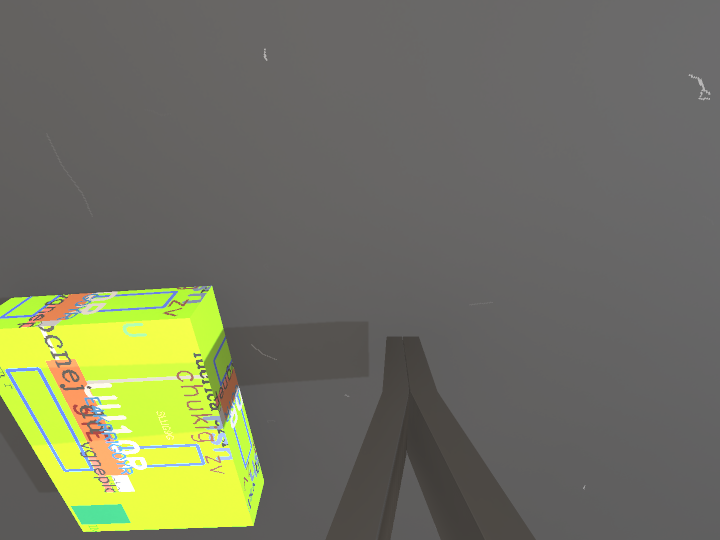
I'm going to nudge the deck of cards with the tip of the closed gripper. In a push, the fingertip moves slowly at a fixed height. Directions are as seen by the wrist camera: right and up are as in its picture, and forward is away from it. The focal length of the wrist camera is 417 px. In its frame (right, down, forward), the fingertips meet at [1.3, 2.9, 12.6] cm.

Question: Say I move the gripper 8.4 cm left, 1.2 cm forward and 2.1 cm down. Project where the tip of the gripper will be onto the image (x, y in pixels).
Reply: [143, 421]

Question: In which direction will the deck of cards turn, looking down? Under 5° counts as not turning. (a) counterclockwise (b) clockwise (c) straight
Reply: c
